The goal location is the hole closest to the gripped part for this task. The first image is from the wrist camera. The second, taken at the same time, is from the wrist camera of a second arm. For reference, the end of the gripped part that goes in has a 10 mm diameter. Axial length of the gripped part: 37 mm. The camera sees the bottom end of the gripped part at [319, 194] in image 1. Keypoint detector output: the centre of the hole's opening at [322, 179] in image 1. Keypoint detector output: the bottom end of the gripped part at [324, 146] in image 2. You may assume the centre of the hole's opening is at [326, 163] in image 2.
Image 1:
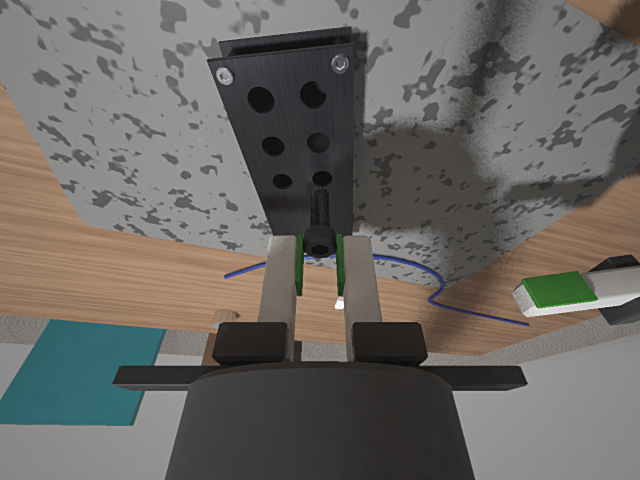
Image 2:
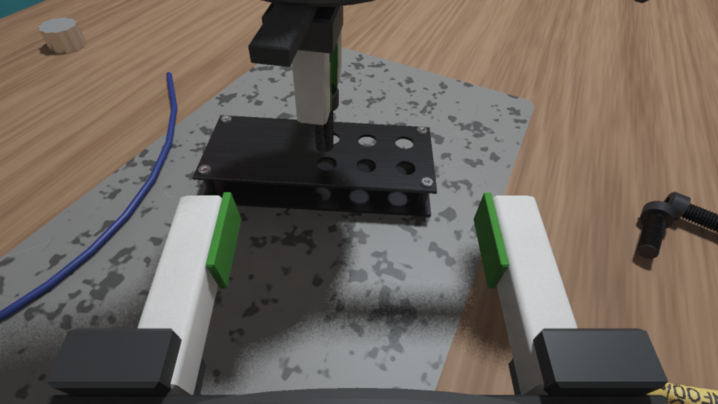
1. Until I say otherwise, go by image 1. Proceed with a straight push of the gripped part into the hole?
Not yet. Move the gripped part 1.3 mm right and 1.2 mm to the near side. Then slide it straight in.
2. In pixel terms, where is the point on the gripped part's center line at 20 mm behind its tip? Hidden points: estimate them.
[319, 222]
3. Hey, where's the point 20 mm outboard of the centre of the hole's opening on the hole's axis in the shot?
[322, 204]
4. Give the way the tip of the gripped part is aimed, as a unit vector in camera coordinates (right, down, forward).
[0.00, -0.80, 0.60]
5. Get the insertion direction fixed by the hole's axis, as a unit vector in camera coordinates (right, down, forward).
[0.00, -0.80, 0.60]
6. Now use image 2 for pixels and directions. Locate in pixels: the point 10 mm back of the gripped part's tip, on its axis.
[324, 132]
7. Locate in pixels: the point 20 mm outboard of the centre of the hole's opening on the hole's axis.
[326, 135]
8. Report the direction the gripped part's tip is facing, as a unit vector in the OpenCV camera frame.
[-0.04, 0.67, 0.74]
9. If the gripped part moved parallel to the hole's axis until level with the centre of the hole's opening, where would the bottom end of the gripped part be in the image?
[325, 161]
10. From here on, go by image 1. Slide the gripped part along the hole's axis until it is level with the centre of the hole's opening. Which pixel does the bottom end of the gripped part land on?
[319, 180]
